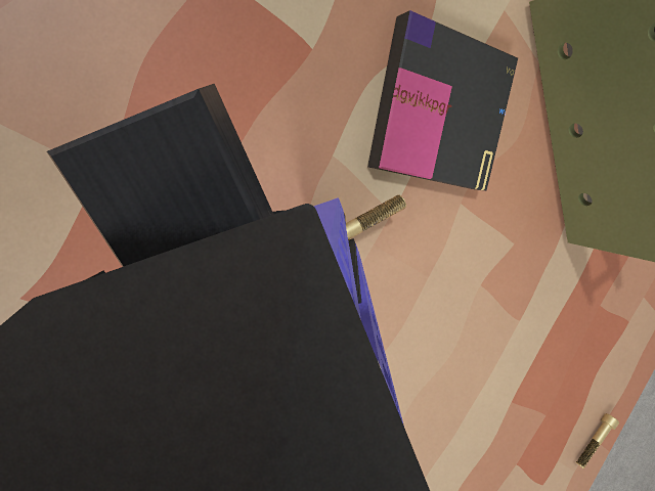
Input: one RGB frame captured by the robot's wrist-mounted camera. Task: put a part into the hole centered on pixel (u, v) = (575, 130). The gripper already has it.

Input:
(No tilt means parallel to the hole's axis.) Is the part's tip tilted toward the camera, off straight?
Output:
Yes.
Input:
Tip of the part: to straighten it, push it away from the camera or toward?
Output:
Away
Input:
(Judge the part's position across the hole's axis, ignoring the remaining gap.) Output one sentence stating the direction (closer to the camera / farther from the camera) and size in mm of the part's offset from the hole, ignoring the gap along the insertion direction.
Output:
The part is 4.5 mm closer to the camera.
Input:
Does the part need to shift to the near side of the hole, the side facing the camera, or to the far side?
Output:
far
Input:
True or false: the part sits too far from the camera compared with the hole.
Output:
False
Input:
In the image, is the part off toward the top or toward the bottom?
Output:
Top
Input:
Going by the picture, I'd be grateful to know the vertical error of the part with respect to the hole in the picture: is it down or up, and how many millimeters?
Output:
Up, 9.7 mm
